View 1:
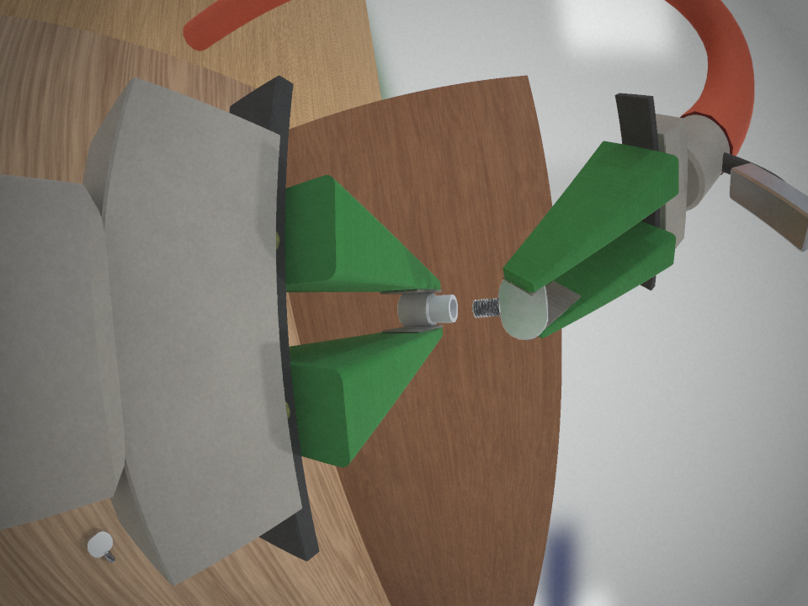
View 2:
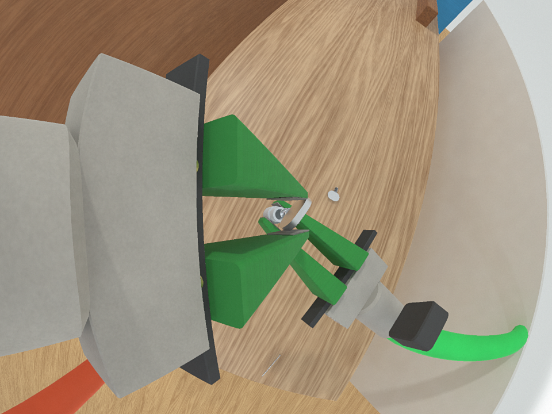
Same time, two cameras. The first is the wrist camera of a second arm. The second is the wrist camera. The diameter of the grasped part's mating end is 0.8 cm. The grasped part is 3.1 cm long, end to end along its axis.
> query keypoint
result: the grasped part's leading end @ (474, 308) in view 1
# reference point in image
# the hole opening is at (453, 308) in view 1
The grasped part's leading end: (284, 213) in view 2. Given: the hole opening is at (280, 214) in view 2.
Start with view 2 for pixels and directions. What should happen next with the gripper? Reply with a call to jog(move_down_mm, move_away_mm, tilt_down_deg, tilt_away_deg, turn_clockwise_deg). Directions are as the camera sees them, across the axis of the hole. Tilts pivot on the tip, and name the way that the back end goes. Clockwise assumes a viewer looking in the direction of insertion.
jog(0.4, -0.2, -2, 1, 0)
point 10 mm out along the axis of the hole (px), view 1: (475, 307)
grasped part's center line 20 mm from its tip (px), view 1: (521, 305)
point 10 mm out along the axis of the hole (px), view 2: (284, 213)
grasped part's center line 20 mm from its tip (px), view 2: (294, 213)
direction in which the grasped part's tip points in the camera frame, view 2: [-0.32, 0.01, 0.95]
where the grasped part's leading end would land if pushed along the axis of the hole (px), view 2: (280, 213)
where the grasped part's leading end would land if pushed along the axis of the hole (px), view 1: (453, 309)
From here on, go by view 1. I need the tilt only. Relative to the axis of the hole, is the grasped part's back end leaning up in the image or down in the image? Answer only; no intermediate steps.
up
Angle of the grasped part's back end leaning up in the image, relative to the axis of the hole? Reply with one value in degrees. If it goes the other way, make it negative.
2.6
